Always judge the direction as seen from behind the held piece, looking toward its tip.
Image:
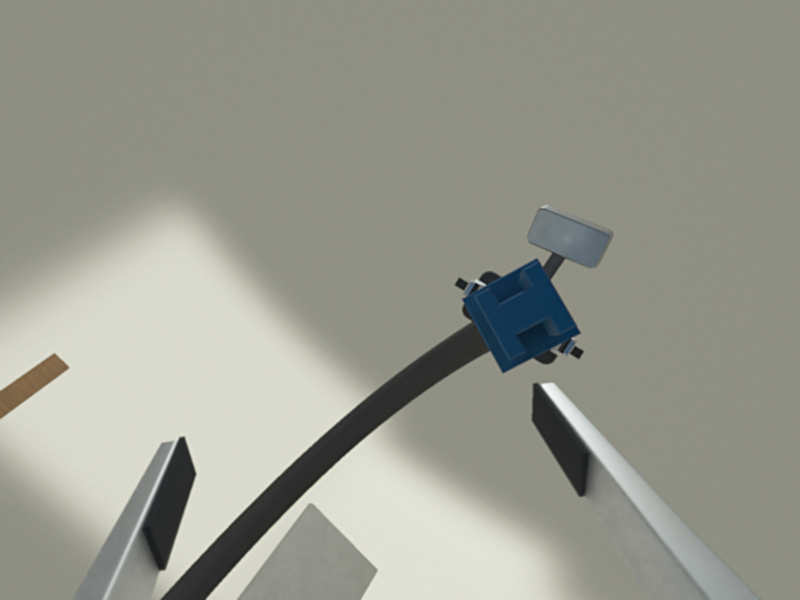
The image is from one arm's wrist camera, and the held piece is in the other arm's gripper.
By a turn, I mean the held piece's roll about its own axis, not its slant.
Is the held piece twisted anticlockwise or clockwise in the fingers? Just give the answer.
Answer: Anticlockwise
